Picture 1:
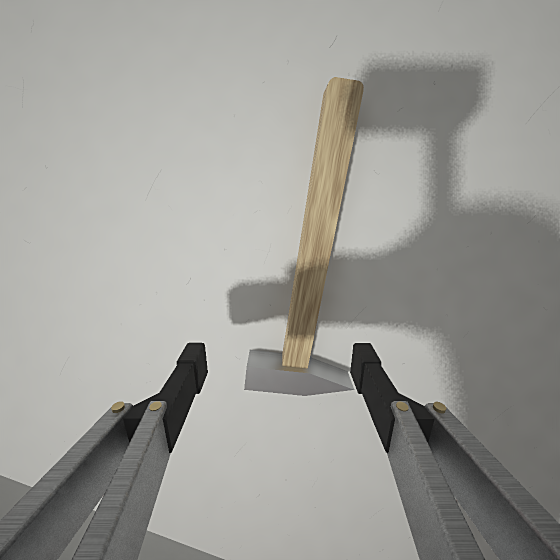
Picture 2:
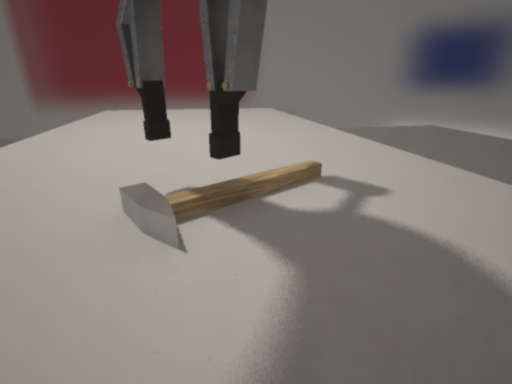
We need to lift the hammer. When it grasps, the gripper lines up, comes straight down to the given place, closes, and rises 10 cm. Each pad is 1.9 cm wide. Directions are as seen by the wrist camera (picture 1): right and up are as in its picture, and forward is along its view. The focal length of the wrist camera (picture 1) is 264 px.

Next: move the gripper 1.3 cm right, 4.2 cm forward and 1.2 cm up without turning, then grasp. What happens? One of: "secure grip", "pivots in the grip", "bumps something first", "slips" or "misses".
secure grip

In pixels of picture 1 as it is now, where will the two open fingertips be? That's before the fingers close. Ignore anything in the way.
(239, 325) and (353, 326)

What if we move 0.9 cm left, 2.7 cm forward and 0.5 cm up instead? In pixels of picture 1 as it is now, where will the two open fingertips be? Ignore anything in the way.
(204, 339) and (327, 339)

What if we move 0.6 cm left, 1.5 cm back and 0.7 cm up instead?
(187, 353) and (348, 354)

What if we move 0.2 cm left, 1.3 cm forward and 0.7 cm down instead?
(209, 363) and (343, 364)

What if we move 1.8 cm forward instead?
(214, 350) and (344, 350)

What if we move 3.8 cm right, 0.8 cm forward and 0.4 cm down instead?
(271, 360) and (408, 360)

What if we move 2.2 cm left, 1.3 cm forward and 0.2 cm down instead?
(177, 355) and (311, 355)

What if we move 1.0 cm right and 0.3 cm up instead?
(223, 353) and (368, 353)

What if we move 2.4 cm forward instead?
(216, 347) and (341, 347)
